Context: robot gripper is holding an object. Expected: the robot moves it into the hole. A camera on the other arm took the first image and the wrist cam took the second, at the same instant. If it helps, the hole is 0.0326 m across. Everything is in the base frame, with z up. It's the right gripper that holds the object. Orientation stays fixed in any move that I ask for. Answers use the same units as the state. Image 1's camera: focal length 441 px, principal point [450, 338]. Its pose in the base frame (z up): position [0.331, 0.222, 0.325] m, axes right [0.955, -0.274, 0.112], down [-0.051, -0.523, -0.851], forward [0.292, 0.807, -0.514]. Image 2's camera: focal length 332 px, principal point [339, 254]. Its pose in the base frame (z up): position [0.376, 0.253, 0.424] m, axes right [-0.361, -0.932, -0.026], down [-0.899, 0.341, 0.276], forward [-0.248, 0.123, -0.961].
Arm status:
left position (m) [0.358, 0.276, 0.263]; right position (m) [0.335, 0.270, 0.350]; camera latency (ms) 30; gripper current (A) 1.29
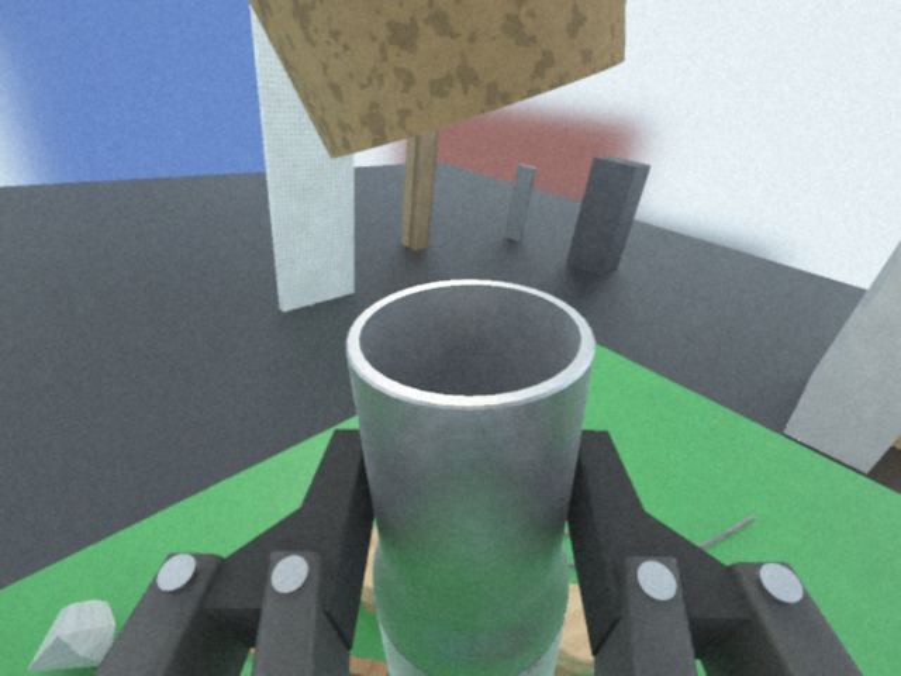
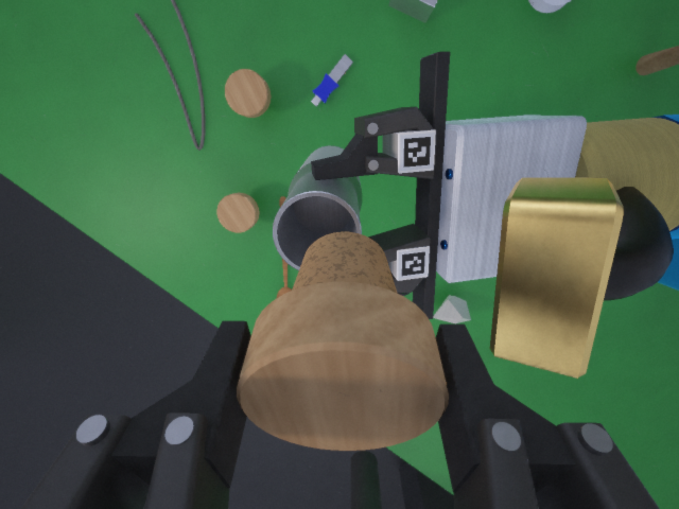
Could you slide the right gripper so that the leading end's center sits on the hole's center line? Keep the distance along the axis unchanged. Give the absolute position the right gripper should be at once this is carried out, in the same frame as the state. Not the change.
[0.338, 0.281, 0.350]
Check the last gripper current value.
1.29 A
